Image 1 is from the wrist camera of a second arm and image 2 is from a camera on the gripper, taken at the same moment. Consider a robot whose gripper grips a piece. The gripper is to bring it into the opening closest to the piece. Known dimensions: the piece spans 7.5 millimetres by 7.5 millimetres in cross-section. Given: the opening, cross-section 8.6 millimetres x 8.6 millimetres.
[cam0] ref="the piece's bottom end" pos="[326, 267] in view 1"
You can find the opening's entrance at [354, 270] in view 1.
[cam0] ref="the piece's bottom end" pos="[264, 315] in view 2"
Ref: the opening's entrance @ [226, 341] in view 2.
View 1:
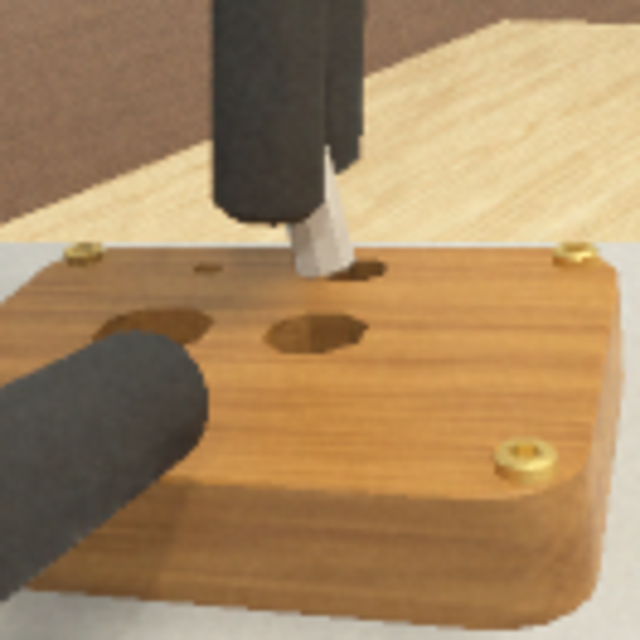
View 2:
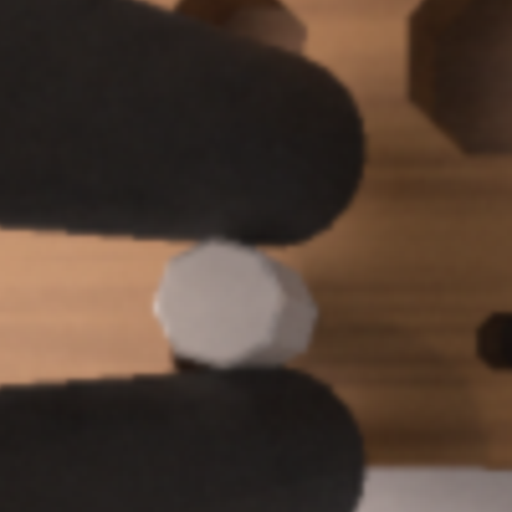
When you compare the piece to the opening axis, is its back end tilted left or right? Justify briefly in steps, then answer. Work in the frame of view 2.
Tip at [264, 315]
20 mm back along its center line: [233, 306]
If it were straight, that would be at [188, 312]
The difference has a component of 44.0 px right
At about 15.06 px/mm, that's 44.0 / 15.06 = 2.9 mm
Its back end leans asin(2.9 / 20) = 8° that way, so its tip points left
So: Right
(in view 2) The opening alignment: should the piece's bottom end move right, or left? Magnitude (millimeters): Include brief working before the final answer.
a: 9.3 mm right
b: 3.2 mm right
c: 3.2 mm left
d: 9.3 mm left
Tip at [264, 315], opening at [226, 341]
Gap along the axis ≈ 1.1 mm
Pushed straight in, it lands at [268, 315]
Its miss has a component of 41.9 px right
Scale that way ≈ 13.03 px/mm
Offset = 41.9 / 13.03 = 3.2 mm
So: c
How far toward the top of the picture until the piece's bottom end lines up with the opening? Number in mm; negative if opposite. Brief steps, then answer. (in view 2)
Tip at [264, 315], opening at [226, 341]
Gap along the axis ≈ 1.1 mm
Pushed straight in, it lands at [268, 315]
Its miss has a component of 25.5 px toward the top of the picture
Scale that way ≈ 13.44 px/mm
Offset = 25.5 / 13.44 = 1.9 mm
So: -1.9
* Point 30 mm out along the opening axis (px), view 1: [332, 49]
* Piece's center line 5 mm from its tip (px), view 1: [317, 232]
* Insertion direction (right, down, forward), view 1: [0.11, 0.97, 0.21]
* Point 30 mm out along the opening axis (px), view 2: [96, 342]
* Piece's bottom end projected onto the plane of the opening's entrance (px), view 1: [327, 275]
